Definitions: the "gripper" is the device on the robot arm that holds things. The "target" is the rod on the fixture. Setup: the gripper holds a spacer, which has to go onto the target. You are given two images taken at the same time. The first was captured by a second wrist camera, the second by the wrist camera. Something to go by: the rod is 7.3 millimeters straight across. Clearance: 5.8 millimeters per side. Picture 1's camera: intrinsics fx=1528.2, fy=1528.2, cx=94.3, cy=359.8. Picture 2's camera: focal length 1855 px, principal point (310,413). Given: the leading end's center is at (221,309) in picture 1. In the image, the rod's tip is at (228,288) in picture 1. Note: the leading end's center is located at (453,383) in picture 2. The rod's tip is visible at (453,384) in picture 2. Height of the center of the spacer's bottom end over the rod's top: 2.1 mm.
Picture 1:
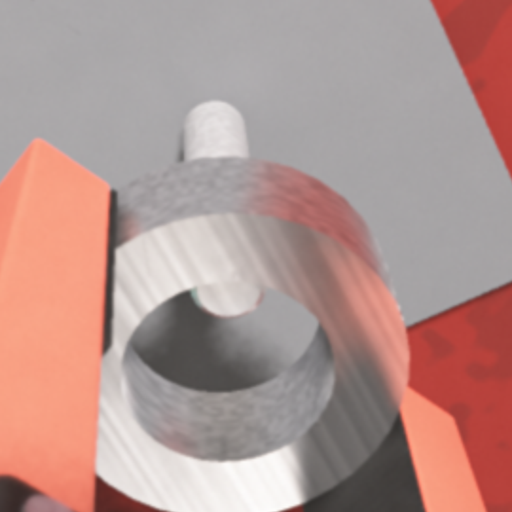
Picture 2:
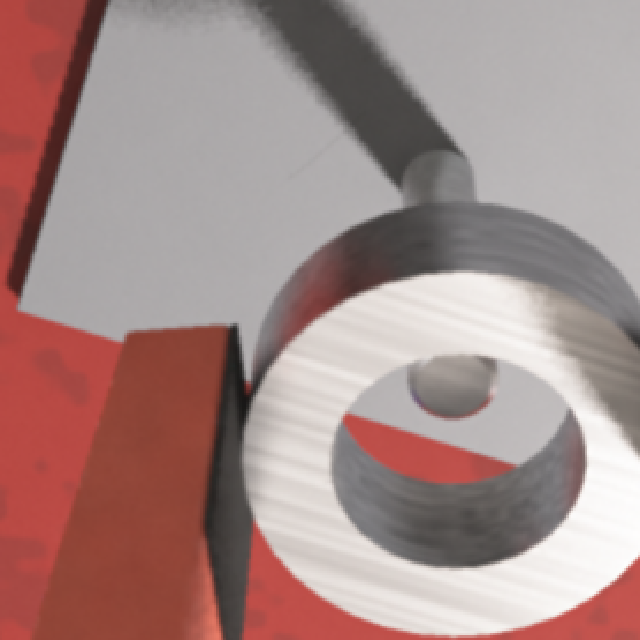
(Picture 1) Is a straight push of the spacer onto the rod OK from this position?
Yes. It's lined up and straight, so slide it straight on.
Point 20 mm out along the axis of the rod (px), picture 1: (239,404)
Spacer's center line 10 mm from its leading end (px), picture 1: (226,365)
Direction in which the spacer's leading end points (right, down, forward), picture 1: [0.02, -0.53, 0.85]
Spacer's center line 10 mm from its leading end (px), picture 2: (457,453)
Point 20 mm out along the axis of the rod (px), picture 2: (464,529)
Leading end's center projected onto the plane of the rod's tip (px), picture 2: (452,370)
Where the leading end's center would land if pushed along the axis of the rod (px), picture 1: (220,298)
